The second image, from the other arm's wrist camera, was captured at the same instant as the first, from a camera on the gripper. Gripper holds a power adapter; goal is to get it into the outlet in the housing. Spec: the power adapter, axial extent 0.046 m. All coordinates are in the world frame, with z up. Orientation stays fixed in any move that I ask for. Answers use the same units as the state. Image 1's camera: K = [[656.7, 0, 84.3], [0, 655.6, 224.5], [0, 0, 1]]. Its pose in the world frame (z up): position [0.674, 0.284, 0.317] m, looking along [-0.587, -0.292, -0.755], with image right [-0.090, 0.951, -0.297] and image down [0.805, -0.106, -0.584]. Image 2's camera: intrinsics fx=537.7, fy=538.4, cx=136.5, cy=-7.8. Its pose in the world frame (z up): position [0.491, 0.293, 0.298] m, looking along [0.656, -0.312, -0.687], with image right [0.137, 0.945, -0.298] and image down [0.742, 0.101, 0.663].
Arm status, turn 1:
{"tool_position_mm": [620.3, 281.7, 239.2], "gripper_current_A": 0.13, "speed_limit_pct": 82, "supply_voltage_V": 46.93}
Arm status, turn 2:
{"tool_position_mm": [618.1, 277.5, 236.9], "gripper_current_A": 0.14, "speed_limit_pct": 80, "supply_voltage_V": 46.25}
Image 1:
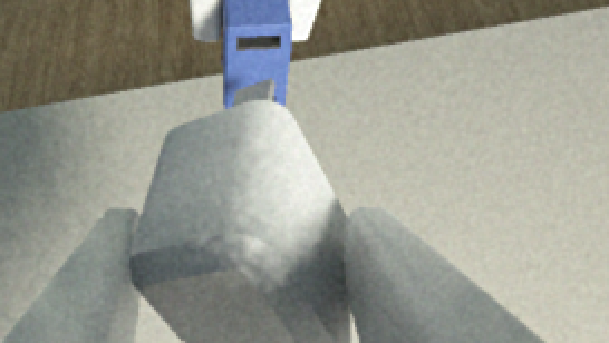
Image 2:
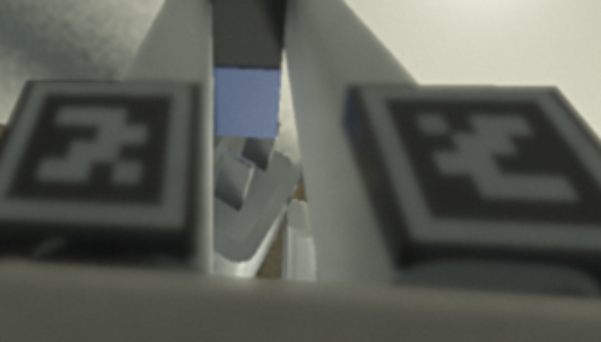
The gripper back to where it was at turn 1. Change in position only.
[2.2, 4.2, 2.3]
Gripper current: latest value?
0.14 A
